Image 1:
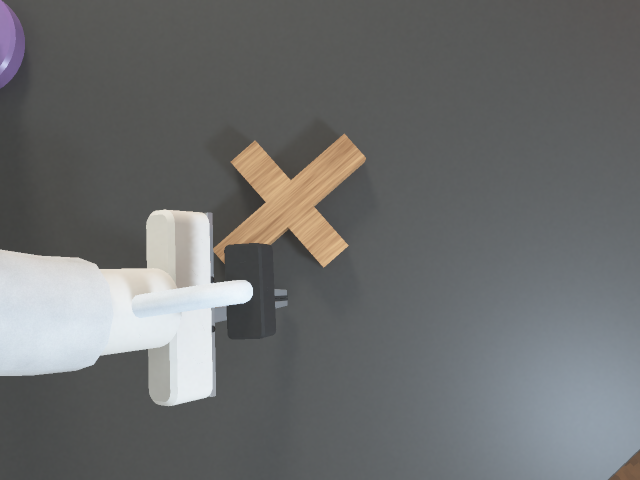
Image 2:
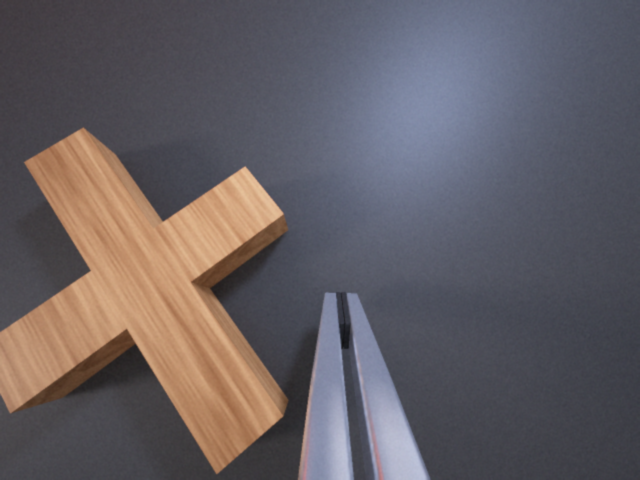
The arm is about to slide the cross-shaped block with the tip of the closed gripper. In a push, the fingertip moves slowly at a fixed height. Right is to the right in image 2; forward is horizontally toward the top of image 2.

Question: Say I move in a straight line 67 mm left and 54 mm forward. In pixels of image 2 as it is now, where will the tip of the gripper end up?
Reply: [187, 179]

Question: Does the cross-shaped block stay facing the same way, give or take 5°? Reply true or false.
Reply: false

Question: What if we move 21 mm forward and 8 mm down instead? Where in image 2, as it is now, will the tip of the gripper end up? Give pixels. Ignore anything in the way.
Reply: [337, 256]

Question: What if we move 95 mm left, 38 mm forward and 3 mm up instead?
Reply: [114, 211]

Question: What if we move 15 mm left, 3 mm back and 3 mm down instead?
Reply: [303, 311]
